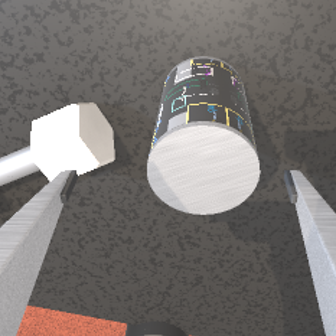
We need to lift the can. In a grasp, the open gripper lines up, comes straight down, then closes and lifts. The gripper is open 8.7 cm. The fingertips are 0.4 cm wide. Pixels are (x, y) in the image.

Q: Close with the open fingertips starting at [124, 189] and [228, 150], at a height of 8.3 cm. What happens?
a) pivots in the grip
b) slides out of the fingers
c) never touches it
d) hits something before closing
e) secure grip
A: d
